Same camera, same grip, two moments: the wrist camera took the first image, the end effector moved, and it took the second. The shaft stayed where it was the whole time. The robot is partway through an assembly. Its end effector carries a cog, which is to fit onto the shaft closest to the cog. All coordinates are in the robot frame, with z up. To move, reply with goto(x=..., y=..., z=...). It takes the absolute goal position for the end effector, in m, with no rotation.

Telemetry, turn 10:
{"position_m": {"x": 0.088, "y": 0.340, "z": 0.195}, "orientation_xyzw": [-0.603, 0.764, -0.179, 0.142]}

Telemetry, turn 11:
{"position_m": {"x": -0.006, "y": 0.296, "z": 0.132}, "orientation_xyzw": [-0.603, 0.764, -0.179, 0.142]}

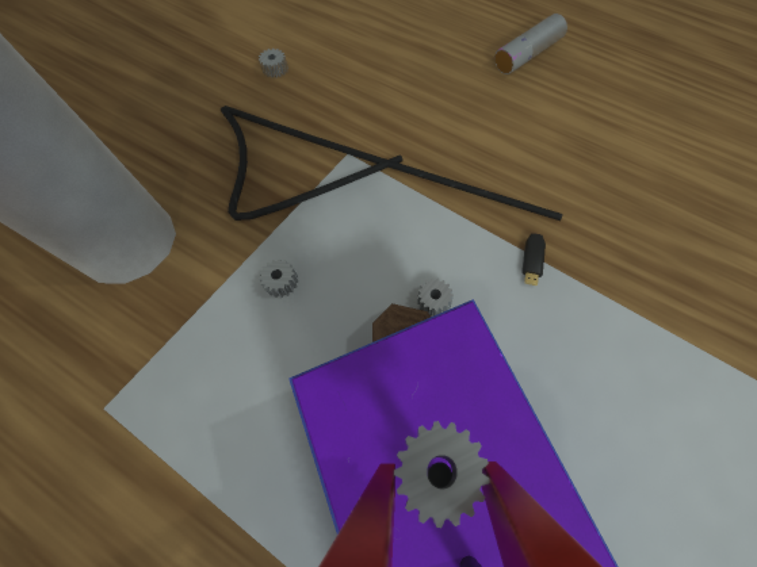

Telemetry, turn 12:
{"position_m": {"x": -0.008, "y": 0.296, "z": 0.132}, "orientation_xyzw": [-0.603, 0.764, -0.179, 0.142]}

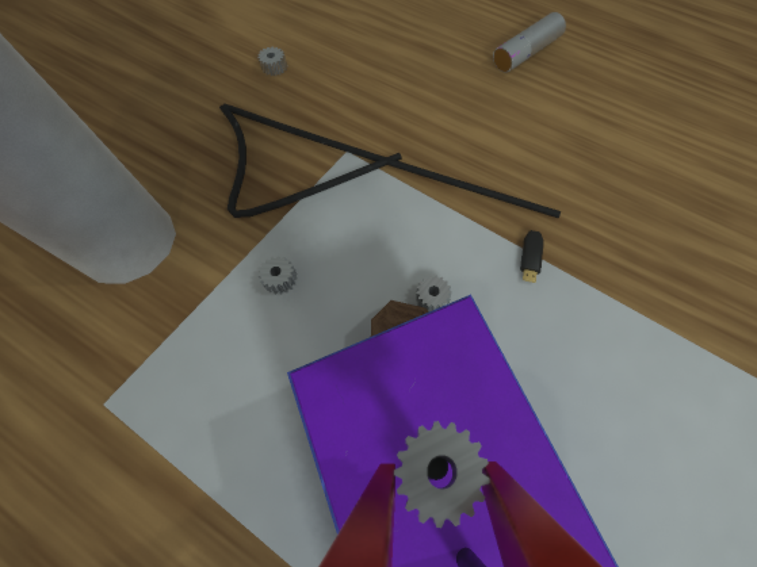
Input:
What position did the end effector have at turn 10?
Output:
{"x": 0.088, "y": 0.340, "z": 0.195}
